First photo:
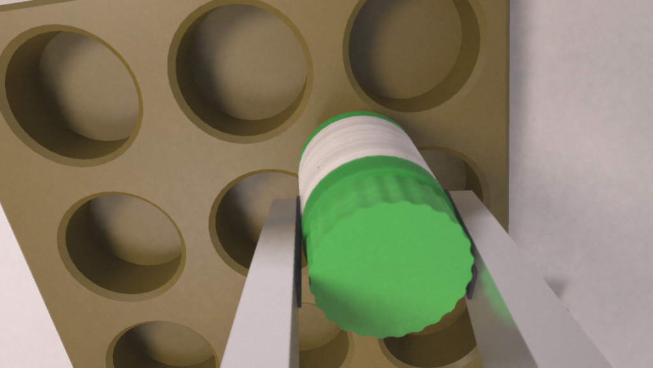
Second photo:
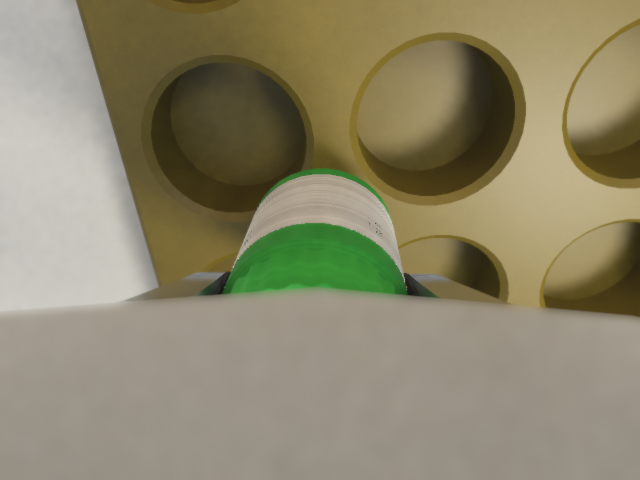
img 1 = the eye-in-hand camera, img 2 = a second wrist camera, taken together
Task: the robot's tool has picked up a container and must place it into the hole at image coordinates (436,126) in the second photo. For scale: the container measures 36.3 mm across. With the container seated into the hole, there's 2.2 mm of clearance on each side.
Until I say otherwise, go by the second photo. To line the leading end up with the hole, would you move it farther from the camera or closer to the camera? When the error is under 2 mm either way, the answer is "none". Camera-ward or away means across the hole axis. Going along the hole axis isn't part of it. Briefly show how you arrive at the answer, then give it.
The second photo: leading end at (322,232), hole at (436,126)
The first photo: leading end at (356,165), hole at (272,228)
Let g be the gap along the axis, d the offset away from the second photo's camera, and s the offset to the right in the second photo
s ≈ -35.4 mm
In the second photo it looks 4.8 mm out along the axis: 0.34 g + 0.87 d + 0.35 s = 4.8
In the first photo it looks -23.1 mm out along the axis: 0.47 g - 0.76 d + 0.44 s = -23.1
Solving: g = 9.8 mm, d = 15.9 mm
Final answer: closer

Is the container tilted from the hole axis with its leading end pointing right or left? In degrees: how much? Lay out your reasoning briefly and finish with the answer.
Leading end at (322,232)
20 mm back along its center line: (319,269)
If it were straight, that would be at (323,273)
The difference has a component of 2.1 px left
At about 4.36 px/mm, that's 2.1 / 4.36 = 0.5 mm
Its rear end leans asin(0.5 / 20) = 1° that way, so its leading end points right
Final answer: right, 1°

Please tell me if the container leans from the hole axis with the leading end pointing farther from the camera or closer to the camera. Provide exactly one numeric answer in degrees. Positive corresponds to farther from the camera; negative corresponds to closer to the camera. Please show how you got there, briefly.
If it were straight, the container would be seen about 28° from end-on
It's seen about 24° from end-on
Its rear end leans 28 - 24 = 4° closer to the camera, so its leading end points farther from the camera
Final answer: 4

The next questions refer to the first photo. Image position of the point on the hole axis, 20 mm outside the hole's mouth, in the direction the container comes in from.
(268,258)

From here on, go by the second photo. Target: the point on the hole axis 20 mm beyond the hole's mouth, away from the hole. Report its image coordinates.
(455,151)

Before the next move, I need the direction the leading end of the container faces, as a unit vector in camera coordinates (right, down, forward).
[0.04, -0.42, 0.90]

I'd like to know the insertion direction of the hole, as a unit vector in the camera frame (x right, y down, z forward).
[0.00, -0.47, 0.88]

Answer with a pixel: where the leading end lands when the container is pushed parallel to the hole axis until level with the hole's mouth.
(322,216)

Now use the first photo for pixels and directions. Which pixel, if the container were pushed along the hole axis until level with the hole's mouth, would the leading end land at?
(354,155)
